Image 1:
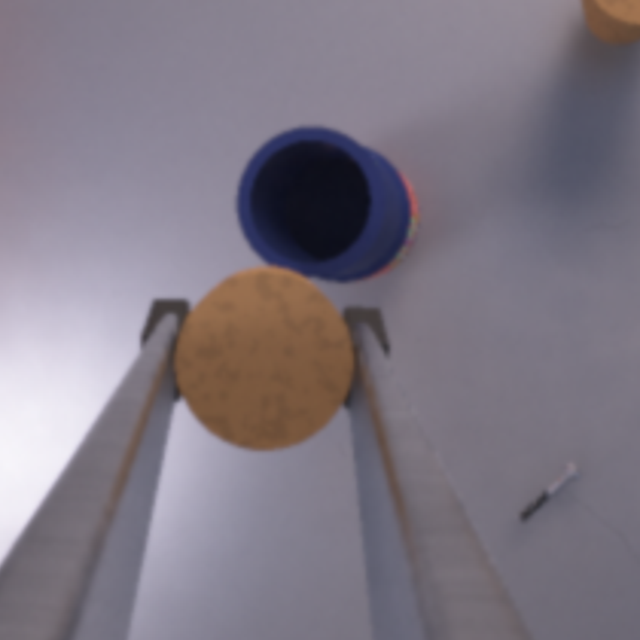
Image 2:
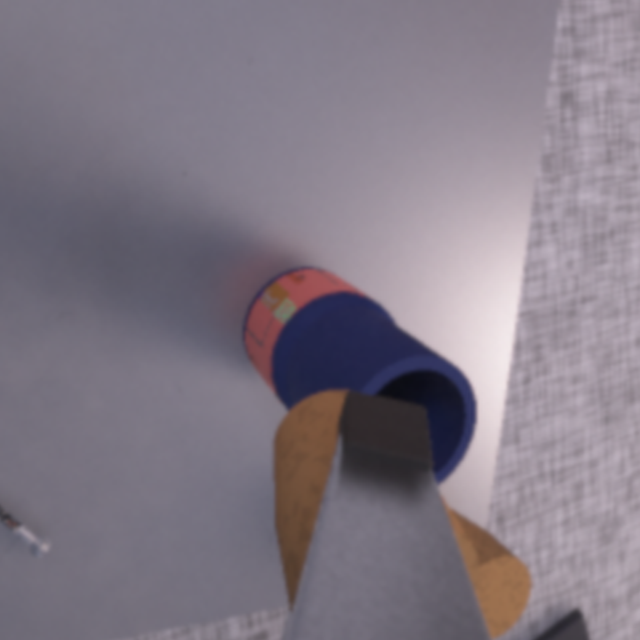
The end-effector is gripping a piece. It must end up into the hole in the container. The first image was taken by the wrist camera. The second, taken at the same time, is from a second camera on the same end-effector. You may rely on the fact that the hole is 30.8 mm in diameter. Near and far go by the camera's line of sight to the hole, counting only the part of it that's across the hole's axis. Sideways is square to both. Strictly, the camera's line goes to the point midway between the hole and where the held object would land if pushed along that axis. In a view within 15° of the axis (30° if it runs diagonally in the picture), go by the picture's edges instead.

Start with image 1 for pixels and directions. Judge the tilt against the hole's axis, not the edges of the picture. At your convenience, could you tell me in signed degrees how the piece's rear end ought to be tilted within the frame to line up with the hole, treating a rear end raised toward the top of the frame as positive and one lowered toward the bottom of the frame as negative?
+5°
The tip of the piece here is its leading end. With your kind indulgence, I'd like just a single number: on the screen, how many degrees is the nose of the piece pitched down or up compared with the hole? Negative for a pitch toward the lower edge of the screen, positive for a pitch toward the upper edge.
+5°
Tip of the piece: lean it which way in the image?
Right
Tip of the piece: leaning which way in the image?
Left
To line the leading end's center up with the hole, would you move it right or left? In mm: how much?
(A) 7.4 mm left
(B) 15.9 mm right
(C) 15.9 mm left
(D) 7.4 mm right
D
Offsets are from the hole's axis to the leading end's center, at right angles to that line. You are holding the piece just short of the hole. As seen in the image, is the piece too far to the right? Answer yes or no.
No
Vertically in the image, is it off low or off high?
Low
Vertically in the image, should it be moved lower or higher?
Higher
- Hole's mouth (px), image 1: (309, 201)
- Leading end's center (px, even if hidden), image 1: (266, 324)
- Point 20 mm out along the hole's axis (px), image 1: (291, 195)
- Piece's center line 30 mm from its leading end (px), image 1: (265, 350)
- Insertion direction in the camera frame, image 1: [0.22, 0.11, 0.97]
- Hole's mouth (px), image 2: (413, 428)
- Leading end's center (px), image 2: (327, 435)
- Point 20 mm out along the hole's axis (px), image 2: (455, 468)
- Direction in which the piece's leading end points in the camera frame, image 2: [-0.30, -0.38, 0.88]
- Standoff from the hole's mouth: 13.7 mm
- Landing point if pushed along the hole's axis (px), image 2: (305, 409)
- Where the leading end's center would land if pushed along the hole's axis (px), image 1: (280, 320)
